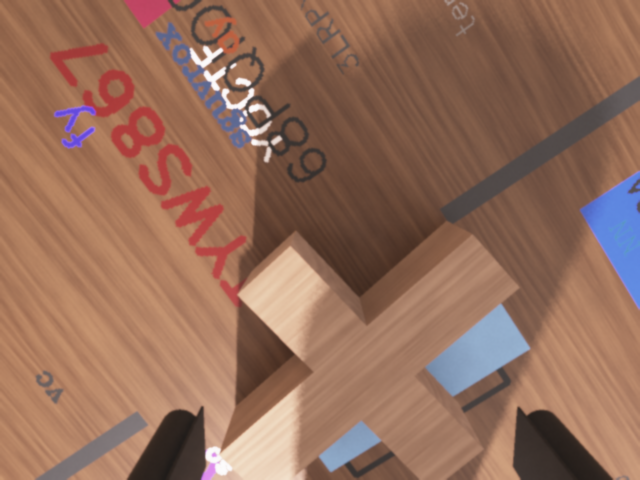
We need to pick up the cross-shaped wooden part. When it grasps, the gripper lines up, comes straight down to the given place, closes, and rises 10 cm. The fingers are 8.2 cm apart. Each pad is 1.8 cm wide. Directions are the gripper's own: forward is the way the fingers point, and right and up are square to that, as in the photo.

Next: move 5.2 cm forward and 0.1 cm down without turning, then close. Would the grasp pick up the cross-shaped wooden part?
Yes

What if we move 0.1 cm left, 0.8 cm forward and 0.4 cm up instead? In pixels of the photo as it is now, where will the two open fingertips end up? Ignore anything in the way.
(209, 408) and (501, 408)
